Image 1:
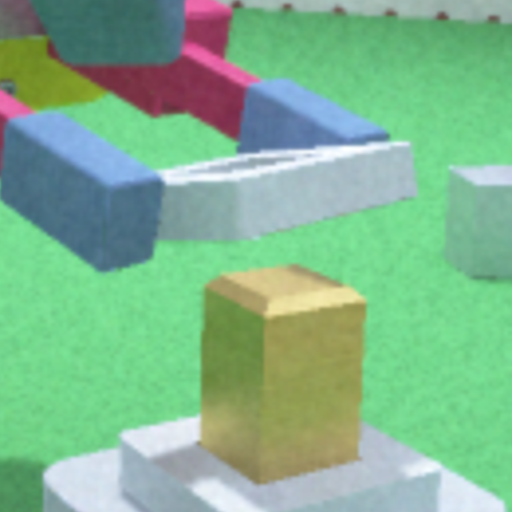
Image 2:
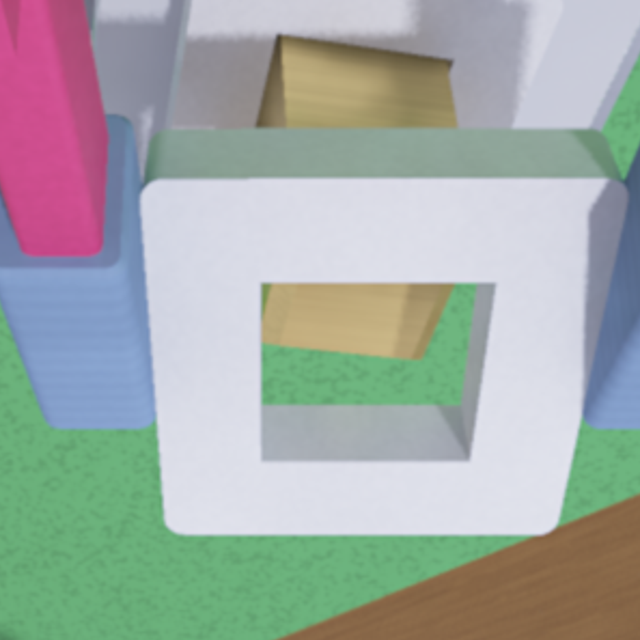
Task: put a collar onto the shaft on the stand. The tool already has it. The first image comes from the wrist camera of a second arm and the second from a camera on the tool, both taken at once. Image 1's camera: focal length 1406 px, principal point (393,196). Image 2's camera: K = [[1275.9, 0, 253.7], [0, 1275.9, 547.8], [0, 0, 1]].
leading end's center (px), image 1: (252,219)
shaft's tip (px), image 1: (284,280)
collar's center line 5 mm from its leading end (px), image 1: (248,187)
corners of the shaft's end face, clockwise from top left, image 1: (221,274), (297,263), (348,286), (269,298)
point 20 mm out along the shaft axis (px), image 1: (289,151)
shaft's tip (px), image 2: (362,305)
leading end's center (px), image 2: (366,321)
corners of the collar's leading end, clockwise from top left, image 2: (146,127), (611,126), (541,476), (171,475)
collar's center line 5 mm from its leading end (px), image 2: (369,353)
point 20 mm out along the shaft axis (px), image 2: (379,467)
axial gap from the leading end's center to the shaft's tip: 0.008 m
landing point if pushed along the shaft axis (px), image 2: (359,255)
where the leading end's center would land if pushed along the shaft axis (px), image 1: (251,271)
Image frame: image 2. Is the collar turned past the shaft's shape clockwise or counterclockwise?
counterclockwise
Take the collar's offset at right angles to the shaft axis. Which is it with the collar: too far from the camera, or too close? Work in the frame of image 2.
Too close to the camera, 7 mm.
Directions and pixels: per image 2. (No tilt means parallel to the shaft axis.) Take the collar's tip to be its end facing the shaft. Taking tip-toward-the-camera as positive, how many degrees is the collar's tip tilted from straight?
-12.5 degrees
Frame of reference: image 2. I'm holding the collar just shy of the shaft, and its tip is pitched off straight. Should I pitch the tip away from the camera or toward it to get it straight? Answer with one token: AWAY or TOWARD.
TOWARD
